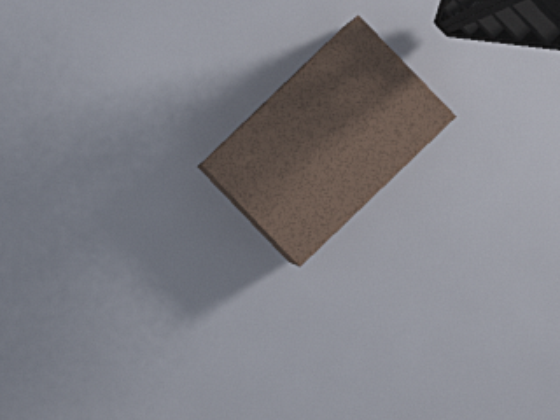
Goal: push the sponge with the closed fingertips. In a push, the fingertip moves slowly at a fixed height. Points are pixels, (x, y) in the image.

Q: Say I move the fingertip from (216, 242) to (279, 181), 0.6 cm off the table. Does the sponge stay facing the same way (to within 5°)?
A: Yes.
